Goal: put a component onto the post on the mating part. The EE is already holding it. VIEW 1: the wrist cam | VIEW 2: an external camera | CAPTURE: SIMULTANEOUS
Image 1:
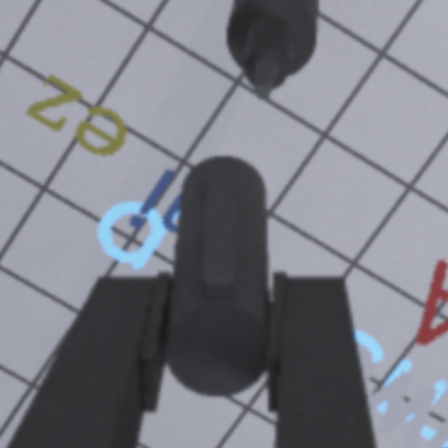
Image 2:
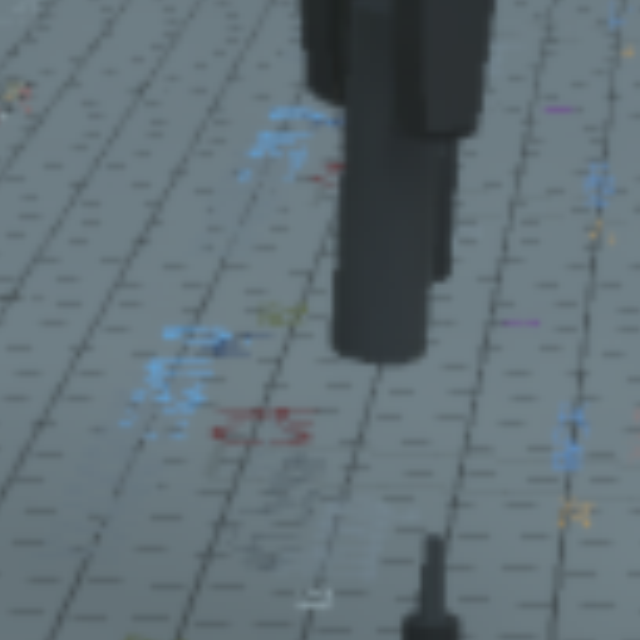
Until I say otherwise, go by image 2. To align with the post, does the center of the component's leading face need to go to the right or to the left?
Right

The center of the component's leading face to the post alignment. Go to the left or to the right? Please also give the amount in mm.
Right, 7.3 mm

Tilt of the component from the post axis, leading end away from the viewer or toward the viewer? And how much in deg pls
Away, 3°

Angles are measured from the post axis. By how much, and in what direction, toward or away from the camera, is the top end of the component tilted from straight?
3° toward the camera

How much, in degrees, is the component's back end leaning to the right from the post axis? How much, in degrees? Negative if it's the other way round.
2
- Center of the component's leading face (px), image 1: (223, 194)
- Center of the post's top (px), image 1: (262, 92)
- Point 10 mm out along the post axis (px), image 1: (258, 118)
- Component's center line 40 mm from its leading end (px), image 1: (218, 349)
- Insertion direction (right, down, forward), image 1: [0.01, -0.33, 0.94]
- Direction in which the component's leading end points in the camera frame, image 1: [-0.05, -0.33, 0.94]
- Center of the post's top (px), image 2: (434, 536)
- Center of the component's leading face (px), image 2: (377, 351)
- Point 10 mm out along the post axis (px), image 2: (437, 453)
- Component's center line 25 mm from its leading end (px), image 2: (392, 138)
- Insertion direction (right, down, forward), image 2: [-0.05, 0.96, 0.29]
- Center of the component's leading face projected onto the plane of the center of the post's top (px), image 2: (371, 533)
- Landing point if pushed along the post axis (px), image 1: (235, 132)
